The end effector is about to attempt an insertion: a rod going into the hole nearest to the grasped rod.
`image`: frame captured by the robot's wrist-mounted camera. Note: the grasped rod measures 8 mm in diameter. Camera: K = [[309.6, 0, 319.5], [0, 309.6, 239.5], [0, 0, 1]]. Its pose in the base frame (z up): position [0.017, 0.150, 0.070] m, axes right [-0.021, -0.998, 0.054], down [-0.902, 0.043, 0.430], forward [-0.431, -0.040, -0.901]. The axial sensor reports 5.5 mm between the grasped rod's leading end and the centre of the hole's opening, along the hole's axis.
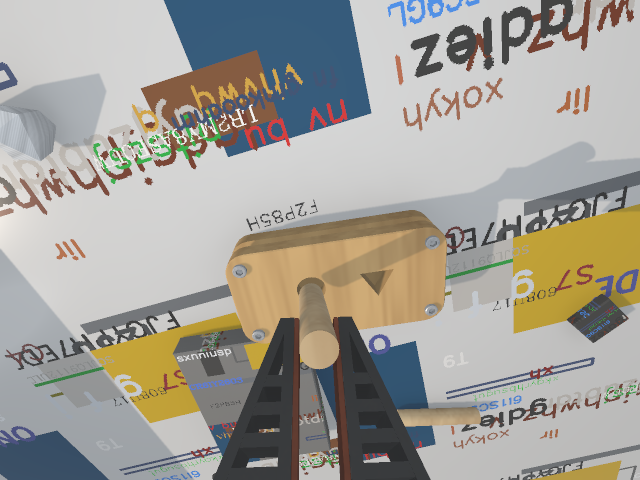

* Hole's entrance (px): (311, 289)
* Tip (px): (311, 294)
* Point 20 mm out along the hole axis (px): (313, 328)
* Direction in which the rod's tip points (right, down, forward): [-0.07, -0.08, 0.99]
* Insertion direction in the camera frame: [-0.05, -0.43, 0.90]
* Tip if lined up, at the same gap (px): (311, 298)
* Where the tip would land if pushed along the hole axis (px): (310, 285)
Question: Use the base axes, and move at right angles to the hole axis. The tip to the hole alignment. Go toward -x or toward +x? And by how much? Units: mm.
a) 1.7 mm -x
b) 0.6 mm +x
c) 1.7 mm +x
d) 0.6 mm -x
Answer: a
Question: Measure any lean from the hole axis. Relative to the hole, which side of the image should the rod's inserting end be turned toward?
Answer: Right
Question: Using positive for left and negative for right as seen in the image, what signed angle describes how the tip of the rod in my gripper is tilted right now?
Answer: 2°
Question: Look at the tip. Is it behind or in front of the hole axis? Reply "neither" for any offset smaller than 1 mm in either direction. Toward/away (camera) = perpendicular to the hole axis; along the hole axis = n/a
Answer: In front
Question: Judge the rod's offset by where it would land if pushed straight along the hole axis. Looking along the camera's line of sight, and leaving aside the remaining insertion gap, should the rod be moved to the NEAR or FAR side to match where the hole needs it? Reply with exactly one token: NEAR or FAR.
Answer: FAR
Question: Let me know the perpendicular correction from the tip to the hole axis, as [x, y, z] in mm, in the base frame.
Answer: [-1.7, -0.3, 0.0]
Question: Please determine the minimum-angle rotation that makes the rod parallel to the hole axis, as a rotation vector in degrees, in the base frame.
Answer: [-1, -21, 0]
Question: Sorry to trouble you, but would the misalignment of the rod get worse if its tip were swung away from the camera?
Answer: Yes
